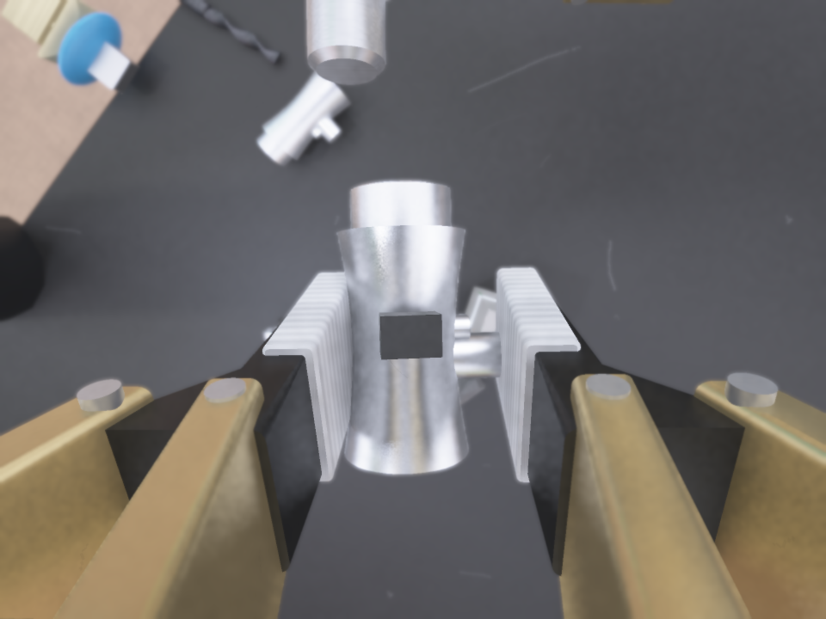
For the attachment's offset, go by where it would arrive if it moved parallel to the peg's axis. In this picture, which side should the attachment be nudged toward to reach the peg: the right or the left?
It should be nudged toward the left.
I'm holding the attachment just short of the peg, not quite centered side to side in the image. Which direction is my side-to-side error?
Rightward.
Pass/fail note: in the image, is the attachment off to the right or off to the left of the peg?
Off to the right
